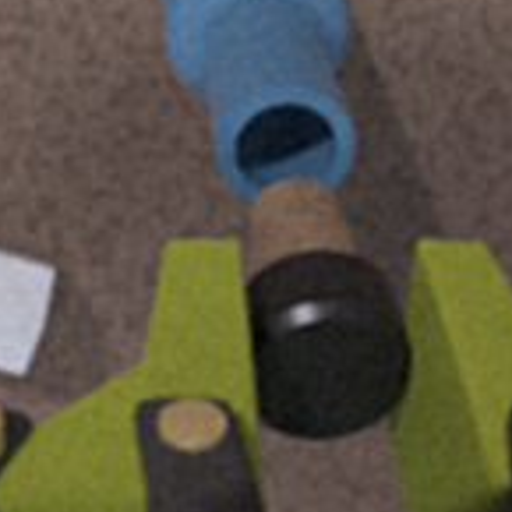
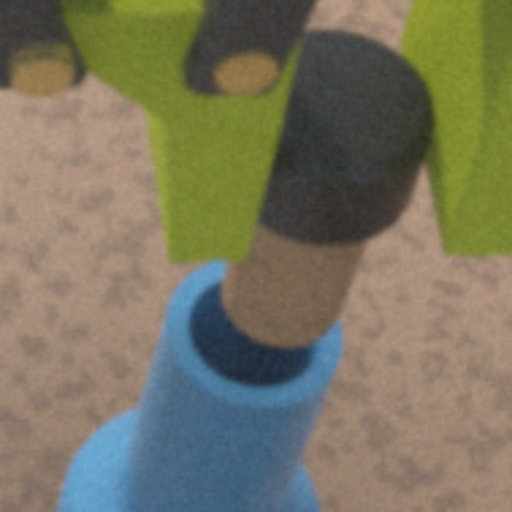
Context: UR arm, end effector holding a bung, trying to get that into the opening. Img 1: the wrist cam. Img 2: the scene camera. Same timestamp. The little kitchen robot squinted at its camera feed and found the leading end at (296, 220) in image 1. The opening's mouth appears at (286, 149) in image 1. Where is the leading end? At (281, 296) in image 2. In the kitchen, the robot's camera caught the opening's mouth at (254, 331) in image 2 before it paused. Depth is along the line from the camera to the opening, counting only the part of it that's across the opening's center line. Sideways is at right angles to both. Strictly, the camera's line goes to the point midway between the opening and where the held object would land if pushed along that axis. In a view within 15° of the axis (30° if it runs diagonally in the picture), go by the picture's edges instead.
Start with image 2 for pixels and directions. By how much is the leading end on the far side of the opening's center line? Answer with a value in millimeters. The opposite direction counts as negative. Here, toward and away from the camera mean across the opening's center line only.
-3
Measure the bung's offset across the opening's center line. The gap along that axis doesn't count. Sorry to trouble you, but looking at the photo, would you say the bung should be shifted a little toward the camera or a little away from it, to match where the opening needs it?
away
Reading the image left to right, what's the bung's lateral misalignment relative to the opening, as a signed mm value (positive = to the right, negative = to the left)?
+1 mm
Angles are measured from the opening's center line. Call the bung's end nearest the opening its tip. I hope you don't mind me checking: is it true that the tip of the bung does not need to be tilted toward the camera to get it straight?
Yes
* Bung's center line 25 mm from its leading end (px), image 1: (323, 362)
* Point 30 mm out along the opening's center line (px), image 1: (321, 309)
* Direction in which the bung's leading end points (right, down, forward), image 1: [0.00, -0.59, 0.81]
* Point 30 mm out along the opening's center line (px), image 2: (320, 135)
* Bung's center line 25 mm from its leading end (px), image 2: (331, 118)
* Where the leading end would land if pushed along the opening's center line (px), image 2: (260, 359)
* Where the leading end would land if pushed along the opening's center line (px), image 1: (285, 171)
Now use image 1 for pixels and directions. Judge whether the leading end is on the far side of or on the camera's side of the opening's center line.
Far side
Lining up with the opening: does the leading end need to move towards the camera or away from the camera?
Towards
